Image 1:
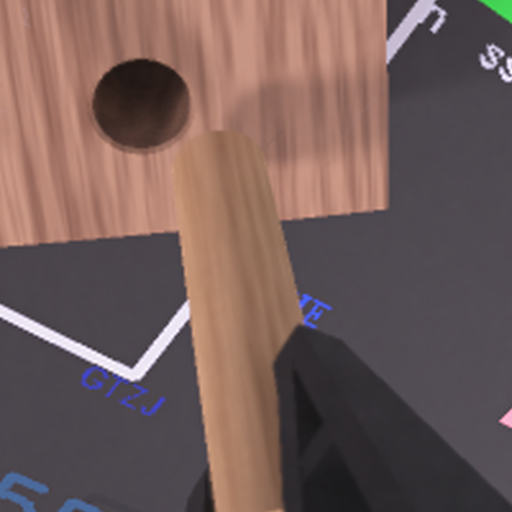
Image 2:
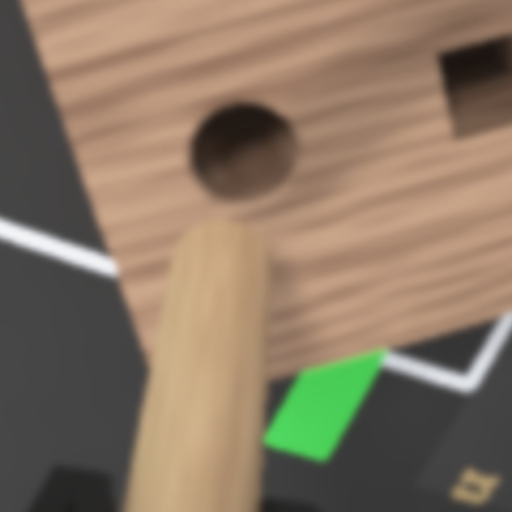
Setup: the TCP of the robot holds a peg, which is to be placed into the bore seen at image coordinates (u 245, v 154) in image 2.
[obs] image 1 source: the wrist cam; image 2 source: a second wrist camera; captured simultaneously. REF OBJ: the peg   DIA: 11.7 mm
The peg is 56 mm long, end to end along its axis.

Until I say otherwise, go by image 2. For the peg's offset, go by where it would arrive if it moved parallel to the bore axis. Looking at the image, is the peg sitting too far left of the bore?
Yes

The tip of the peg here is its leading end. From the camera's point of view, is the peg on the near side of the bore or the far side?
The far side.

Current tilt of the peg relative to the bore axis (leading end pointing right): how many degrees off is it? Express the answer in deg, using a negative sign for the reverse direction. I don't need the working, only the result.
8.1

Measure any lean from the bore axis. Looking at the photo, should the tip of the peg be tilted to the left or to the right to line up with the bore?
To the left.

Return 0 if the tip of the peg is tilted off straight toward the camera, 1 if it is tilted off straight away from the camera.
0

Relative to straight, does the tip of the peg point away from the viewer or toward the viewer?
toward
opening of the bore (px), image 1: x=141, y=106
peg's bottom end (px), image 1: x=218, y=168
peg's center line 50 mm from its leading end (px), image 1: x=279, y=494
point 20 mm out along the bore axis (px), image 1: x=142, y=182
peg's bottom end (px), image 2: x=222, y=264
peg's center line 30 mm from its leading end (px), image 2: x=201, y=432
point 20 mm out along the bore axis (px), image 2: x=261, y=231
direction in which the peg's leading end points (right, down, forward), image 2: [0.11, -0.44, 0.89]
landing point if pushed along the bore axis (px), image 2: x=218, y=232
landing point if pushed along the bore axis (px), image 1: x=214, y=139

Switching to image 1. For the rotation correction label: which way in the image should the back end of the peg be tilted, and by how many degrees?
Left, 1.8°

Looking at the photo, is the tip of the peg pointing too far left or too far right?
It's pointing too far left.
